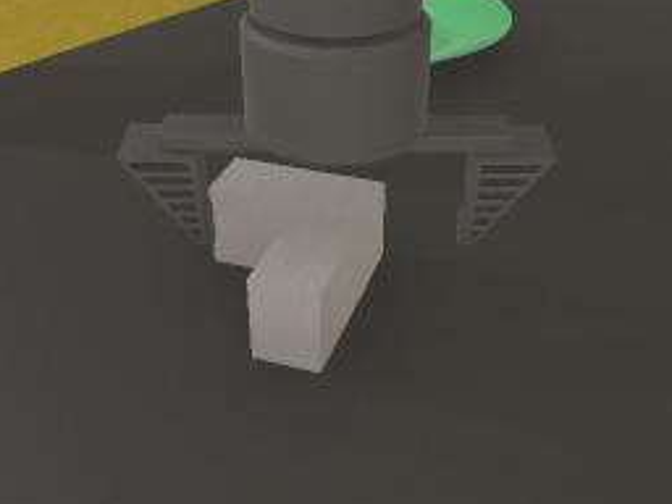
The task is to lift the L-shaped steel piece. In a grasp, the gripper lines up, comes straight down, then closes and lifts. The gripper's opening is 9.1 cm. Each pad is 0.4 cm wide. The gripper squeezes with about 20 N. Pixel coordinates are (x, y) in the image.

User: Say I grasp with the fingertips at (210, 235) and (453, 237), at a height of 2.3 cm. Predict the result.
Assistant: It's held firmly, and lifts cleanly.
